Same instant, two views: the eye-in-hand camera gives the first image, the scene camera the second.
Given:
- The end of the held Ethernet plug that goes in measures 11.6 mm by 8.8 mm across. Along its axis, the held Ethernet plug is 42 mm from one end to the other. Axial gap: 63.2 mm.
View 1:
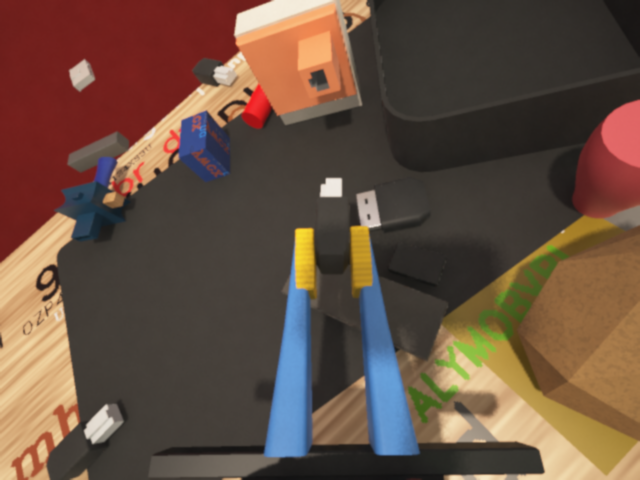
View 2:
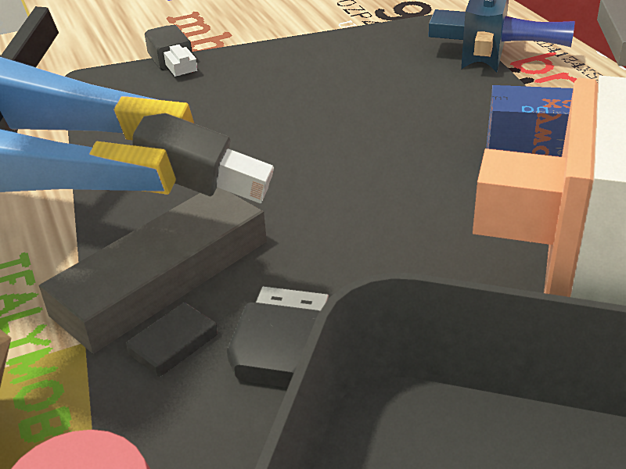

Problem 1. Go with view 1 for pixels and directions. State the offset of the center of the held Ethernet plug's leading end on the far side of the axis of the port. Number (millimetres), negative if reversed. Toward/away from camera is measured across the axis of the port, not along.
+4.2
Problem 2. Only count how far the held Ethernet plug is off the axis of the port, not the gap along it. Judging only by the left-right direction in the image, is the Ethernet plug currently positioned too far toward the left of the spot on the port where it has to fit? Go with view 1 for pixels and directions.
No
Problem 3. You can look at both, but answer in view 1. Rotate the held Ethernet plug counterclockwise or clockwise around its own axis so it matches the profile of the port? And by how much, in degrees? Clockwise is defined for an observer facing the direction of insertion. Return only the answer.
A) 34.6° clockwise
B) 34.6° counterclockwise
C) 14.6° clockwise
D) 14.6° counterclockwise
D
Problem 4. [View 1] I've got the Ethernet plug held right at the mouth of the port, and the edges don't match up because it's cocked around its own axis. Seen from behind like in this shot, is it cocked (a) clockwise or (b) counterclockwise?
a
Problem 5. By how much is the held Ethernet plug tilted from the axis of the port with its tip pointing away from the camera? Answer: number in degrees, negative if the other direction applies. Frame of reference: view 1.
+17.2
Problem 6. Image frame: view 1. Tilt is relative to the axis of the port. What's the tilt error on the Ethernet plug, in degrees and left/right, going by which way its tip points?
3.1° right
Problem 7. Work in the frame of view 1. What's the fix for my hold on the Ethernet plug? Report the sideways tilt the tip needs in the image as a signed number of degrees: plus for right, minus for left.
-3.1°
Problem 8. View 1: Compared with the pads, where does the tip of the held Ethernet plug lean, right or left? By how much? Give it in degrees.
Right, 3.1°
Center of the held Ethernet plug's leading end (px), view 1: (333, 188)
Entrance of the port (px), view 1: (320, 80)
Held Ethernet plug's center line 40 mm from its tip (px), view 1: (331, 259)
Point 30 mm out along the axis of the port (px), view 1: (321, 125)
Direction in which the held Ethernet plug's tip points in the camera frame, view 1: [0.05, -0.75, 0.66]
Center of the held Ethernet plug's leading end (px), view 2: (267, 185)
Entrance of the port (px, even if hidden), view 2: (478, 191)
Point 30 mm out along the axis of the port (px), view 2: (376, 178)
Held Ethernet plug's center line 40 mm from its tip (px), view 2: (145, 139)
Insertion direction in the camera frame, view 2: [0.96, 0.14, -0.24]
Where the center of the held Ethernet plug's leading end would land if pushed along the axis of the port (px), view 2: (475, 212)
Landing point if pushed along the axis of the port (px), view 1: (329, 87)
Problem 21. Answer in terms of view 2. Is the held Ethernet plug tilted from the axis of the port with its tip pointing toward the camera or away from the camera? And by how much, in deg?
Away, 11.4°
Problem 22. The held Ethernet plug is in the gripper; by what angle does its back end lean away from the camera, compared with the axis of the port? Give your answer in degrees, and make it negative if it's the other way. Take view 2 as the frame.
-11.4
